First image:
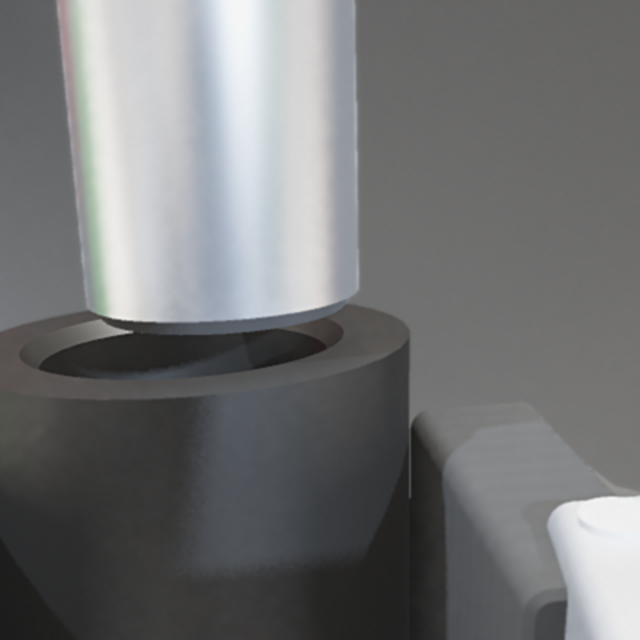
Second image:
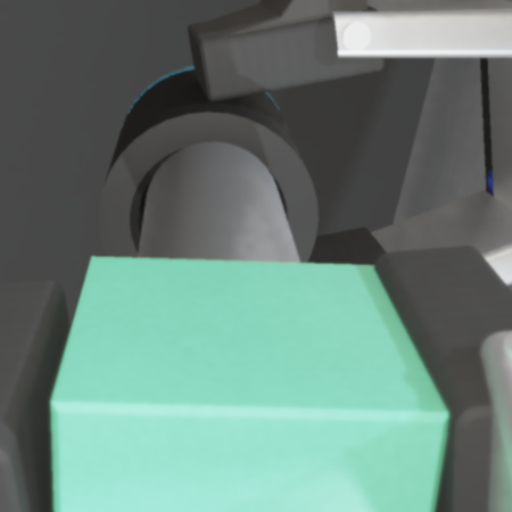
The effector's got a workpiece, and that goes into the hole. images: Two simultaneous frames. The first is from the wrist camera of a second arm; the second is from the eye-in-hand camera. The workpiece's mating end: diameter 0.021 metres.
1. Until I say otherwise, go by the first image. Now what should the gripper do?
Shift the workpiece 3.4 mm to the left and 1.0 mm further from the camera. Then slide it straight in.
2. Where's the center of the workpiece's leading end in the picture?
(222, 308)
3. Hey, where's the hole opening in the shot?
(180, 339)
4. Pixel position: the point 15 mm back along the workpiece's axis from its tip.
(210, 105)
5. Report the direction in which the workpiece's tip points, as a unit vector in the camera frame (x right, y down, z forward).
[0.07, 0.94, 0.33]
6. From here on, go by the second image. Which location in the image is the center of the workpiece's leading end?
(212, 205)
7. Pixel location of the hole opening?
(208, 221)
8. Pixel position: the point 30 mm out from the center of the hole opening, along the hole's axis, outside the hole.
(213, 292)
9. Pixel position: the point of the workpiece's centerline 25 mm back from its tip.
(216, 260)
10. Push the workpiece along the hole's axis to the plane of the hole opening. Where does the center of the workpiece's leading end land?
(212, 201)
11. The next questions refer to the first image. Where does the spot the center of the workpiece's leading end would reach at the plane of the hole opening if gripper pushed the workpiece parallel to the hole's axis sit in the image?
(223, 338)
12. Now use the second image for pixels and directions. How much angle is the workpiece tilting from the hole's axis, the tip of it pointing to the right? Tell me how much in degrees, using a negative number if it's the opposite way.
0
